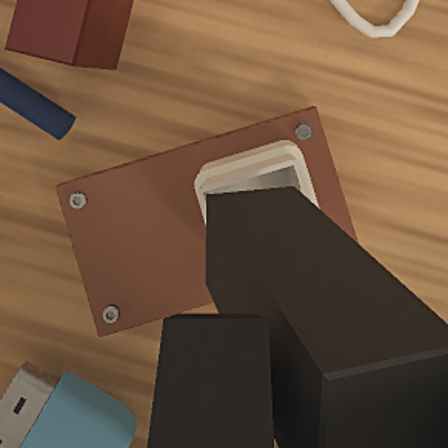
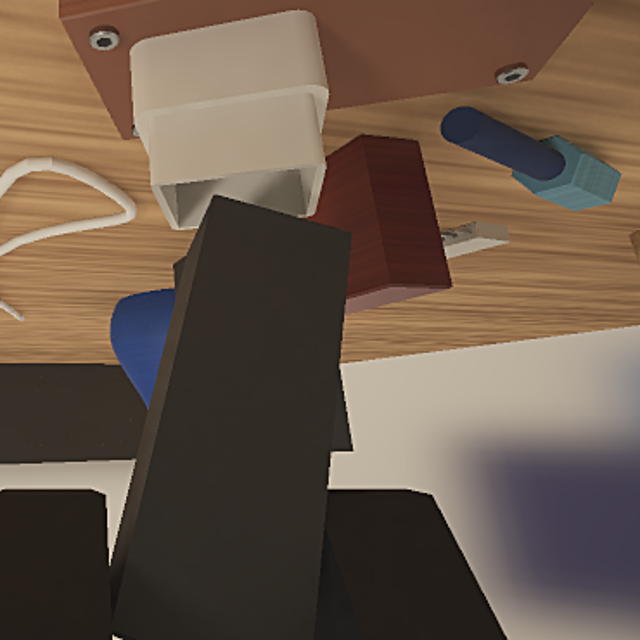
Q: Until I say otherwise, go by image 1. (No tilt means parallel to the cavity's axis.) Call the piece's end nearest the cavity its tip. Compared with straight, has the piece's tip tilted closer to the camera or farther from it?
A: Closer to the camera.
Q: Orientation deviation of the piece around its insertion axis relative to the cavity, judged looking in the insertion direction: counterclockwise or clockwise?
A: clockwise
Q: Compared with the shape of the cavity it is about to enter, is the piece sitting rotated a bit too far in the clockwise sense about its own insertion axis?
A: Yes
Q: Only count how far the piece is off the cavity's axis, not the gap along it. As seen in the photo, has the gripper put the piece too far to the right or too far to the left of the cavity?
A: It has put it too far to the left.
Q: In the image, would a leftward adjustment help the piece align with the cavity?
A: No
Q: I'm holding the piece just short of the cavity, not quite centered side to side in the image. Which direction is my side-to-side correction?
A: Rightward.
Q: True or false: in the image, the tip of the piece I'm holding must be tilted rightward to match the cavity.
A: True
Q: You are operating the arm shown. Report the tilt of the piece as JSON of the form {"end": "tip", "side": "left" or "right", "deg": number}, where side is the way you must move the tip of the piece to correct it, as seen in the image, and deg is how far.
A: {"end": "tip", "side": "right", "deg": 18}
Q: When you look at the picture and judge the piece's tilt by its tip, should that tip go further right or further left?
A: The tip should go further right.
